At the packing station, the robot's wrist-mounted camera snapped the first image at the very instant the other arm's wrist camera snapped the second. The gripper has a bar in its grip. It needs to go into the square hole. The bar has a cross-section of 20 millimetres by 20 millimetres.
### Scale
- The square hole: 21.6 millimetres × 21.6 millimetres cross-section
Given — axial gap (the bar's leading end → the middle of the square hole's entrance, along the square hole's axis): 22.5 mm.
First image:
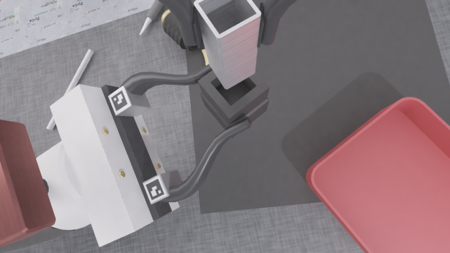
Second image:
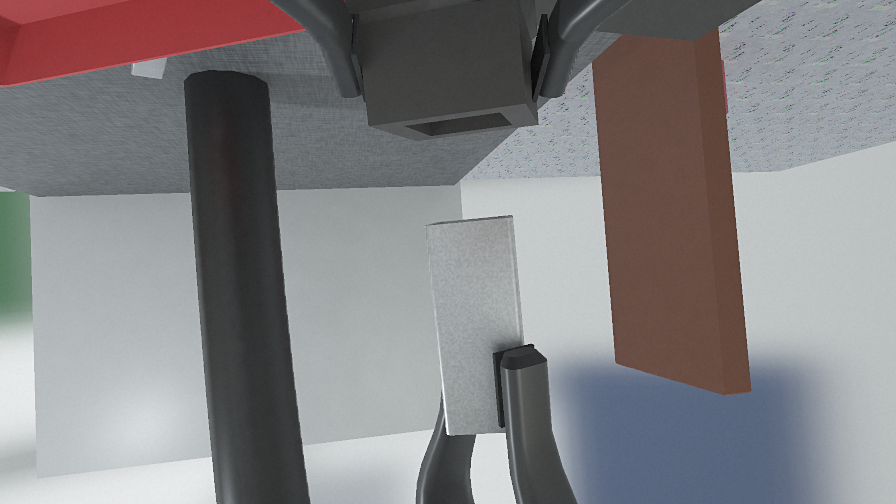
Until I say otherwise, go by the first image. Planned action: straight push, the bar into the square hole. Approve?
Not yet. Turn the bar 8° anticlockwise, as seen from its back end. Then push it straight in.

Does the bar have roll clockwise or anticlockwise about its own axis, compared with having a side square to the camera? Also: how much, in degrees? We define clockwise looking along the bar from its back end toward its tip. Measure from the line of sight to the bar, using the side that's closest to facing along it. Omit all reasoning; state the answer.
Anticlockwise, 27°

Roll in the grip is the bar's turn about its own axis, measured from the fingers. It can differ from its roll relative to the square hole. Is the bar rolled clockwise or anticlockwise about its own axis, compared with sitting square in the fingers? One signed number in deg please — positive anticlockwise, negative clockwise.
31
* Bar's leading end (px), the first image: (231, 67)
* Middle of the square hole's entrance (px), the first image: (233, 84)
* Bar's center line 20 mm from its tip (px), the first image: (230, 48)
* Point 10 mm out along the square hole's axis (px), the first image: (232, 77)
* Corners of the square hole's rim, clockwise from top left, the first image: (210, 82), (235, 62), (256, 85), (230, 106)
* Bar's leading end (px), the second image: (471, 220)
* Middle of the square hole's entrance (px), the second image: (461, 125)
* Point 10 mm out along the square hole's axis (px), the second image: (465, 168)
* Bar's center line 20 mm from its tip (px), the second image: (478, 301)
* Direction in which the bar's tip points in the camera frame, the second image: [-0.10, -0.99, -0.09]
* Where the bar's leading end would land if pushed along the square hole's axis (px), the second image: (461, 125)
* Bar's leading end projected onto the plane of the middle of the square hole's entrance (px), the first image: (233, 84)
